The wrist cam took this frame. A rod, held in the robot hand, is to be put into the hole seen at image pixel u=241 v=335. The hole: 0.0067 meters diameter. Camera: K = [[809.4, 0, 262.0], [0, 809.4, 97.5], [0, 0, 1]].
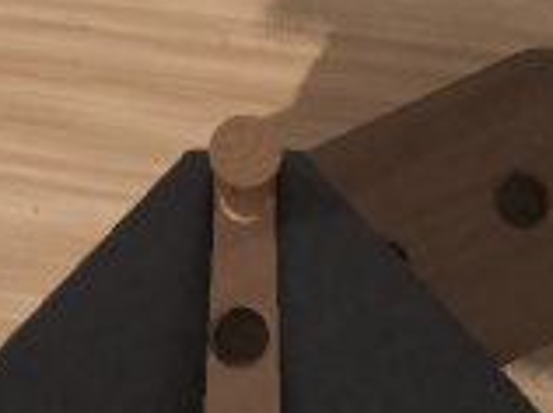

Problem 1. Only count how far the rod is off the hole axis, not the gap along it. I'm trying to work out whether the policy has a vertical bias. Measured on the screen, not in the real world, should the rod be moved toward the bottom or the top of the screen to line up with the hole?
Bottom

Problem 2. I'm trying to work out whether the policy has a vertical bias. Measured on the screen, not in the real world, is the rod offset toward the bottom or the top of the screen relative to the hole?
Top

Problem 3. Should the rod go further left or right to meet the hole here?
left

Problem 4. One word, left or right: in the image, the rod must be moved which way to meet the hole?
left

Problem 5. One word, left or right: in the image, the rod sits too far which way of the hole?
right

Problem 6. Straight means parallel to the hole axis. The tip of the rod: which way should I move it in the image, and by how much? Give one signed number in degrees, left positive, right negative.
-5.6°

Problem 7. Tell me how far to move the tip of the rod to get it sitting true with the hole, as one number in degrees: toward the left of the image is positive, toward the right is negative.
-5.6°

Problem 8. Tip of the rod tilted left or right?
Left
